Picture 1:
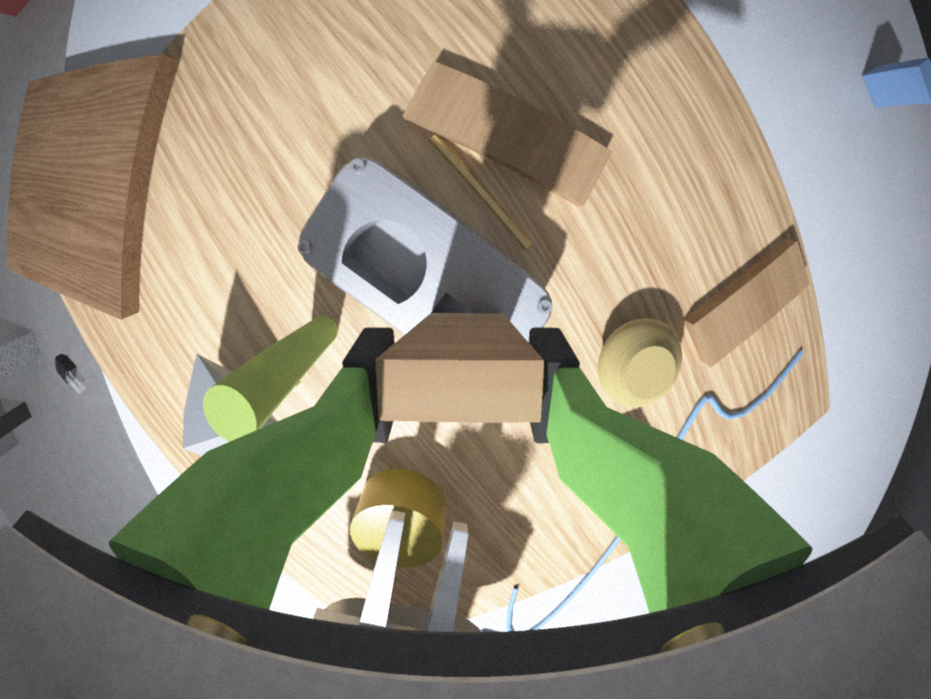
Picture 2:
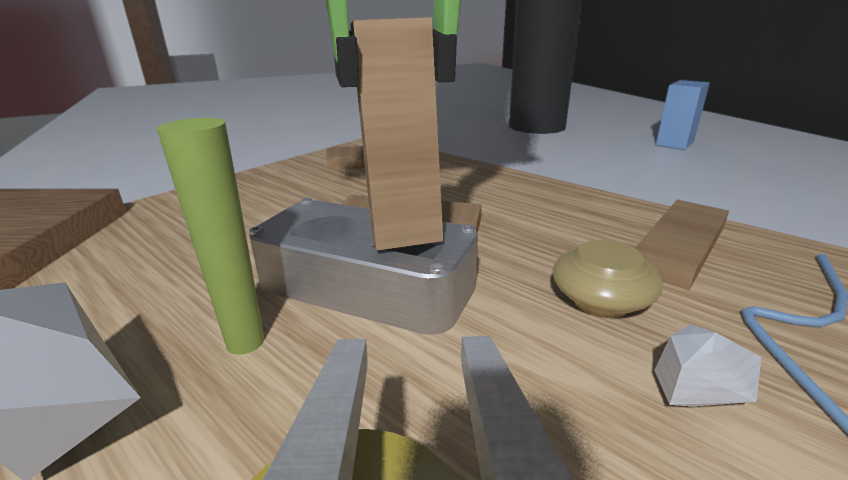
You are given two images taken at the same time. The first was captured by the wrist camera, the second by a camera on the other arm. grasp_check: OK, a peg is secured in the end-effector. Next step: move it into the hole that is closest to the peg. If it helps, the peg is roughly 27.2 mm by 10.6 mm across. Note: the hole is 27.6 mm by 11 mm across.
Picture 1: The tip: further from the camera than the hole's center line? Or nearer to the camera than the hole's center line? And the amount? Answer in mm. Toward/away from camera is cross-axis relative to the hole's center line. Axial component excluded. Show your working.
Picture 1: tip at (466, 327), hole at (466, 325)
Picture 2: tip at (407, 241), hole at (407, 246)
Let g be the gap along the axis, d the offset away from picture 1's camera, and s the offset to the right in picture 1
s ≈ 0.0 mm
In picture 1 it looks 0.7 mm out along the axis: 0.27 g + 0.96 d = 0.7
In picture 2 it looks 2.2 mm out along the axis: 0.88 g - 0.47 d + 0.09 s = 2.2
Solving: g = 2.5 mm, d = 0.0 mm
Answer: 0.0 mm

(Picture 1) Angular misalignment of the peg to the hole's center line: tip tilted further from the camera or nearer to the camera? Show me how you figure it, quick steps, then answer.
If it were straight, the peg would be seen about 16° from end-on
It's seen about 7° from end-on
Its tail end leans 16 - 7 = 9° nearer to the camera, so its tip points further from the camera
Answer: Further

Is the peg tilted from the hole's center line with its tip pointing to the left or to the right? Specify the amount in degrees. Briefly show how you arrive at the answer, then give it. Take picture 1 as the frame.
Tip at (466, 327)
50 mm back along its center line: (463, 353)
If it were straight, that would be at (465, 383)
The difference has a component of 2.6 px to the left
At about 4.07 px/mm, that's 2.6 / 4.07 = 0.6 mm
Its tail end leans asin(0.6 / 50) = 1° that way, so its tip points to the right
Answer: 1° right

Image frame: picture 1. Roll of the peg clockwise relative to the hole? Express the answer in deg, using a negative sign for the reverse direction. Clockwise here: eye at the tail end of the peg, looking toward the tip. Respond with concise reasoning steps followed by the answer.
Across its tip, its midline runs from (430, 327) to (503, 327)
Matched to the hole, that would run from (437, 305) to (495, 349)
So it's rolled about 38° anticlockwise
Answer: -38
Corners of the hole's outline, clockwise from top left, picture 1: (446, 292), (504, 336), (486, 357), (428, 315)
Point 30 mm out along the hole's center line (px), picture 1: (466, 352)
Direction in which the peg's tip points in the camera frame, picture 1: [0.02, -0.19, 0.98]
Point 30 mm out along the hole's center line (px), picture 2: (405, 177)
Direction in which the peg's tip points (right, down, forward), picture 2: [0.06, 0.94, 0.32]
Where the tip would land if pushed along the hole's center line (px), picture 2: (407, 247)
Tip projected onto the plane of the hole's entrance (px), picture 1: (466, 325)
